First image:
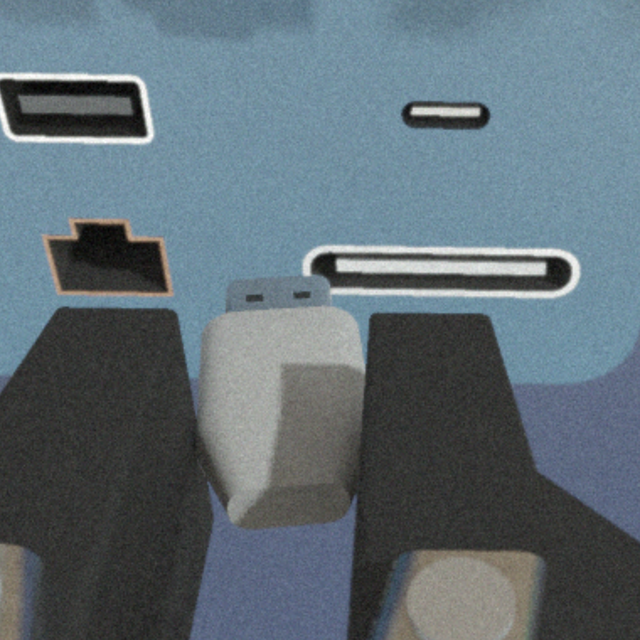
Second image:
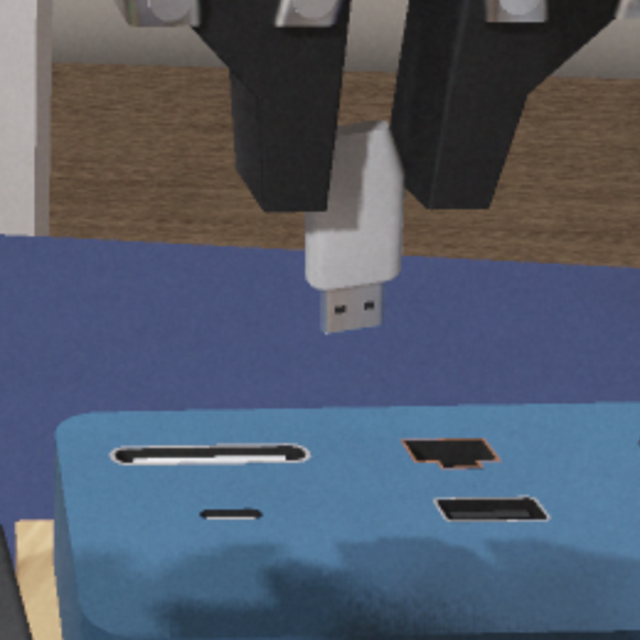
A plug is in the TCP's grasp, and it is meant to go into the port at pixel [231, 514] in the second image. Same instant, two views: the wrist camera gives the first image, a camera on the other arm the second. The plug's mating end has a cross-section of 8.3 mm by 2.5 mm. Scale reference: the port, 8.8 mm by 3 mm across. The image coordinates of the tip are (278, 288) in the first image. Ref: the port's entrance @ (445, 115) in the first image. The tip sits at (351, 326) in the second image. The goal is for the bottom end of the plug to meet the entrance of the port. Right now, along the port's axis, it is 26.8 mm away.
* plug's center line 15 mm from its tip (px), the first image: (283, 398)
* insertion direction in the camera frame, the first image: [0.00, -0.67, 0.74]
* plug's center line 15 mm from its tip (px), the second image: (354, 217)
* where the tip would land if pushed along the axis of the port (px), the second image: (326, 508)
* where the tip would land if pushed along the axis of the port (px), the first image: (308, 124)
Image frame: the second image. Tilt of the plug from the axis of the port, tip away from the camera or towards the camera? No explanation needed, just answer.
away
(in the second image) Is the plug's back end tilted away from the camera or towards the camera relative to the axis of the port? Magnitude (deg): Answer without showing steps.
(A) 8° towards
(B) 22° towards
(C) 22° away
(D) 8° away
A
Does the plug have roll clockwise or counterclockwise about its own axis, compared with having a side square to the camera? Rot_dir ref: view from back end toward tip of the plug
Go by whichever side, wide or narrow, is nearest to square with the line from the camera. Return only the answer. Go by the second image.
counterclockwise
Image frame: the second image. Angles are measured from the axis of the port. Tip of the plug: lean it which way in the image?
Left
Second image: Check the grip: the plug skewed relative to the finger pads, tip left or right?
right
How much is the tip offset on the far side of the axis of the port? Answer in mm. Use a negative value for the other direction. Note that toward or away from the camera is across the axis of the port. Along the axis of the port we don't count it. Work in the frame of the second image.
4.6
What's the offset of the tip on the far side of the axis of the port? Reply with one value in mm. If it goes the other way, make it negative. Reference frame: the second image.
4.6
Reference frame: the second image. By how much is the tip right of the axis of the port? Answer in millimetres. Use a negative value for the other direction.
12.9
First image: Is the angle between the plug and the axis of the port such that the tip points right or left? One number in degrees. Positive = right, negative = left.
-7
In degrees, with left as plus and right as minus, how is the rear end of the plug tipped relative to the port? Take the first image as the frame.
-7°
